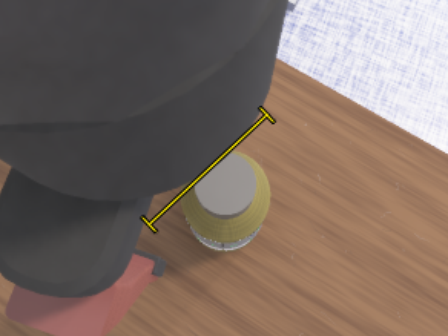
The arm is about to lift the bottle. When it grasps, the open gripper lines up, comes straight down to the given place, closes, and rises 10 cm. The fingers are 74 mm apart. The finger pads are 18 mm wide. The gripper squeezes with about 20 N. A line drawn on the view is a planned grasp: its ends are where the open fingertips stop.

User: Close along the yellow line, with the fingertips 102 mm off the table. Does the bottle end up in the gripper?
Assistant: Yes.
